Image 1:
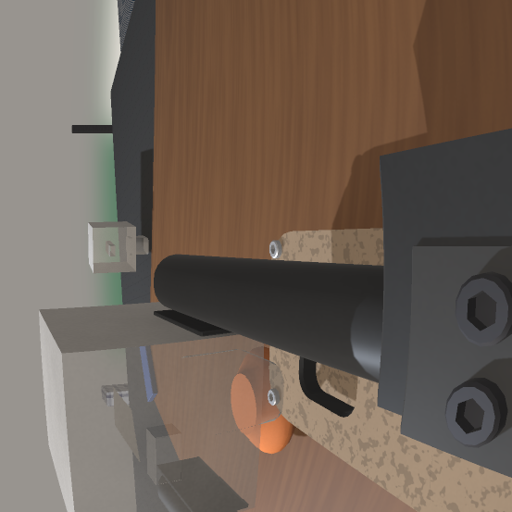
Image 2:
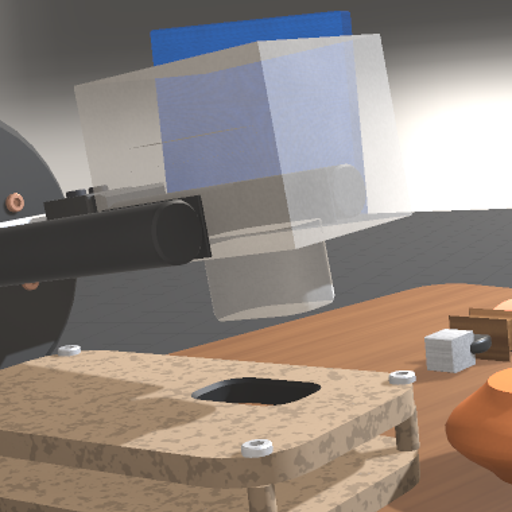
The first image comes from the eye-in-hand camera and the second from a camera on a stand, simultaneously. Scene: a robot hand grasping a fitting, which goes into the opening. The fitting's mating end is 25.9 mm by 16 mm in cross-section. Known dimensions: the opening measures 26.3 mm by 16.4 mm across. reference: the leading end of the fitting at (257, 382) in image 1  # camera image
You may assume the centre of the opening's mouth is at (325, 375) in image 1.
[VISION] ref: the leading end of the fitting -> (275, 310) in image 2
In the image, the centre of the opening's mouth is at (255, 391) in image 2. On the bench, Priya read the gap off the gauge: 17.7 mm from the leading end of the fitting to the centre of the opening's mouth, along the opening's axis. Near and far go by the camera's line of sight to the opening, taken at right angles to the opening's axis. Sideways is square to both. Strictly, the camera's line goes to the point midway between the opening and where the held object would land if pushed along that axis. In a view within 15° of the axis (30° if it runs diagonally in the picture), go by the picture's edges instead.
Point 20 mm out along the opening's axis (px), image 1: (261, 388)
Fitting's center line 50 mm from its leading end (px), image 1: (70, 410)
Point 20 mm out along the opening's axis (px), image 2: (246, 300)
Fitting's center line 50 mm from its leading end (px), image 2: (232, 78)
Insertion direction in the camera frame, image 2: [0.09, 0.99, 0.11]
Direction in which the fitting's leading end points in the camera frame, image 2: [0.18, 0.98, 0.05]
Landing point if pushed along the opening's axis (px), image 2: (283, 392)
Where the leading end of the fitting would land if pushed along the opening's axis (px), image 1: (312, 373)
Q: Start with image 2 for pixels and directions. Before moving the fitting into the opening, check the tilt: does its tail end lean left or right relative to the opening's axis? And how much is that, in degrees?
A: Left, 5°
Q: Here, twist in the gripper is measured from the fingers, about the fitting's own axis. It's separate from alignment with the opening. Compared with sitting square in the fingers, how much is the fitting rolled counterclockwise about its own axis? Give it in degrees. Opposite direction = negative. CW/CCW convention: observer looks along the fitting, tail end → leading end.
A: 0
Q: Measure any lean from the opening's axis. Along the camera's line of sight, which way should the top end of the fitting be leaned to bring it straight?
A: Toward the camera
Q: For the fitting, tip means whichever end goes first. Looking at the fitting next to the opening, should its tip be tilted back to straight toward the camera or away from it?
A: Its tip should be tilted back away from the camera.
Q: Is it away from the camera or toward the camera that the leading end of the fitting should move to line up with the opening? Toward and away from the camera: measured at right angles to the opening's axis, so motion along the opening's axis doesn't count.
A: Away
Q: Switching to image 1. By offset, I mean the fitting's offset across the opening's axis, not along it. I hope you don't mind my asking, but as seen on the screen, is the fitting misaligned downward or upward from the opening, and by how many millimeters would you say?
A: Upward, 1.5 mm
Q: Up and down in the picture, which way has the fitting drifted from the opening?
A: Up
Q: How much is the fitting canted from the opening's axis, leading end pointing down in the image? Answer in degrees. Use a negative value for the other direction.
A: -2
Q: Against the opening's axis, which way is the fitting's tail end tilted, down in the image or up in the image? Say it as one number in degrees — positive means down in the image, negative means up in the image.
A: +2
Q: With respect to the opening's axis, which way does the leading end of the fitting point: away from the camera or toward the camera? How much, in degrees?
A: Away, 6°
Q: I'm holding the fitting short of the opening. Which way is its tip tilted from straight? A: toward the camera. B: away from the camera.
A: B
